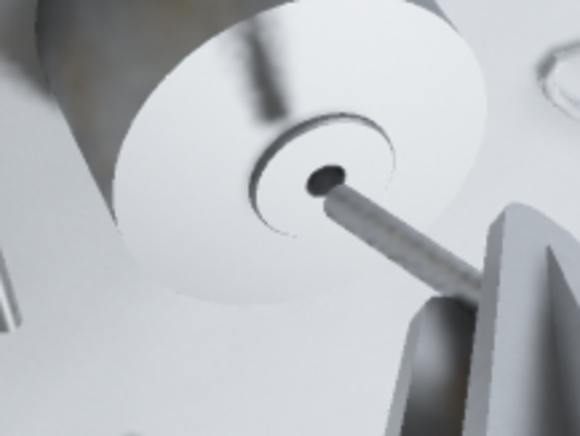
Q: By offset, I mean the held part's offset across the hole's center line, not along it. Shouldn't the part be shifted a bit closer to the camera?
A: No
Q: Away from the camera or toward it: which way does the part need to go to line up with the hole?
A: away
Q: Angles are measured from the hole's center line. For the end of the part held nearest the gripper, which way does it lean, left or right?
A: right
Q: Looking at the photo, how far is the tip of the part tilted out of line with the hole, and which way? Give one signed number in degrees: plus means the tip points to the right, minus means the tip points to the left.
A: -16.7°
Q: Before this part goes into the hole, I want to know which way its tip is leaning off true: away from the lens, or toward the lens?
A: Away from the lens
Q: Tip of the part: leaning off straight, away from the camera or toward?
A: Away
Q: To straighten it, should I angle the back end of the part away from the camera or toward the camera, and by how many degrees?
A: Away from the camera, 10.2 degrees
